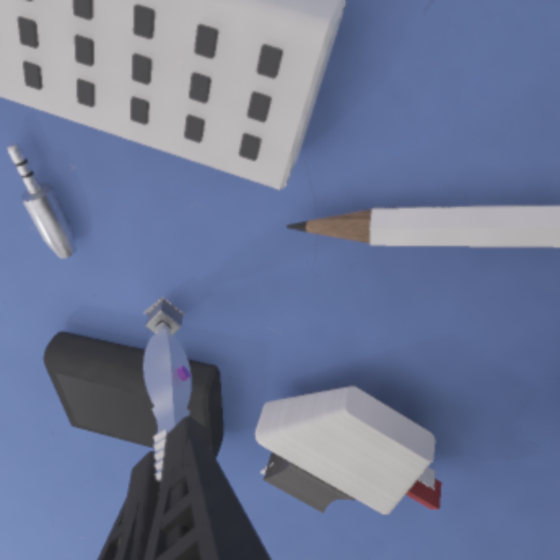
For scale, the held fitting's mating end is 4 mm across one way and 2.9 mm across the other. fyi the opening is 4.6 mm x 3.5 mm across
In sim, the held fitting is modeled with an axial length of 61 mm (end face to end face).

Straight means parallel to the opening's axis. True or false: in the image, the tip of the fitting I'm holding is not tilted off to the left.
False
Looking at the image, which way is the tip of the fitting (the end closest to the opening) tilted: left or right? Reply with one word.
left
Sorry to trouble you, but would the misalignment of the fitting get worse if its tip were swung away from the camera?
No
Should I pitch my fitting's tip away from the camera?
Yes.
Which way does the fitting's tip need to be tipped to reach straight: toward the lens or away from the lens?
Away from the lens, by 8°.
